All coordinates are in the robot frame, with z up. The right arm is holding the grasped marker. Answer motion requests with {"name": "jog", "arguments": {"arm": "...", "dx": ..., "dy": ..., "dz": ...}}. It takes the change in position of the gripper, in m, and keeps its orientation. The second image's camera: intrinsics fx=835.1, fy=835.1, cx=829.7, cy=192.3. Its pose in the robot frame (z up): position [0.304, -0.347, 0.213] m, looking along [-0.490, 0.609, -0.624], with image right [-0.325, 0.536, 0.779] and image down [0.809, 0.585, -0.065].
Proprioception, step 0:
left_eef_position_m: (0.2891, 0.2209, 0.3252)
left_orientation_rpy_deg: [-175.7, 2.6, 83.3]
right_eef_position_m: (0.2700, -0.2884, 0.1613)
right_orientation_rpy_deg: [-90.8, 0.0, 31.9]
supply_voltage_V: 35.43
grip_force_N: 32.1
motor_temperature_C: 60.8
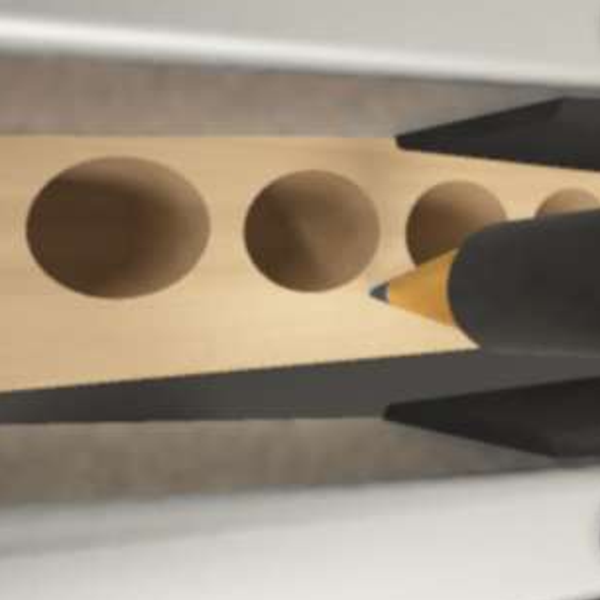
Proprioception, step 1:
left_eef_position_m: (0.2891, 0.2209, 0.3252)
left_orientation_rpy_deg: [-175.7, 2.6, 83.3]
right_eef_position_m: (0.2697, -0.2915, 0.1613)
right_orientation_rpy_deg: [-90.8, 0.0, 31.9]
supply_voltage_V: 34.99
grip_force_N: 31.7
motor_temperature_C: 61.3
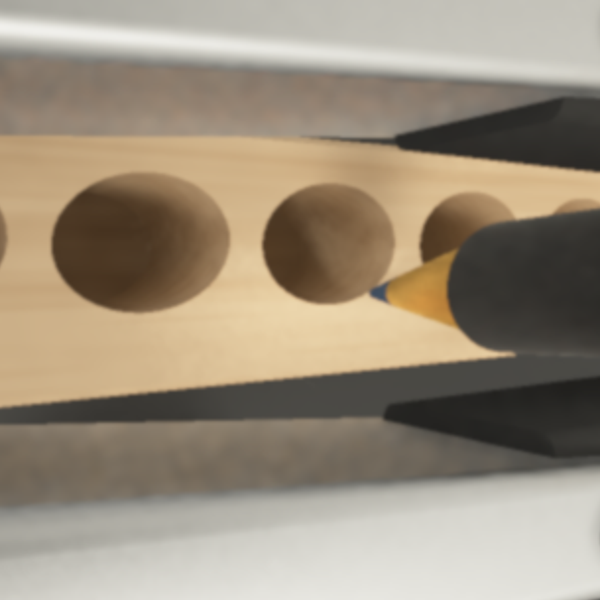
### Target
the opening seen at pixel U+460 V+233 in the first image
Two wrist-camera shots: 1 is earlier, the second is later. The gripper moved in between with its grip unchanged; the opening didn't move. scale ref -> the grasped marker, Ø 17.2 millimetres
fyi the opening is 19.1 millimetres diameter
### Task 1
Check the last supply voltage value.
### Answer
34.99 V
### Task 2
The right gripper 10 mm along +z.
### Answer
{"name": "jog", "arguments": {"arm": "right", "dx": 0.0000, "dy": 0.0000, "dz": 0.0100}}
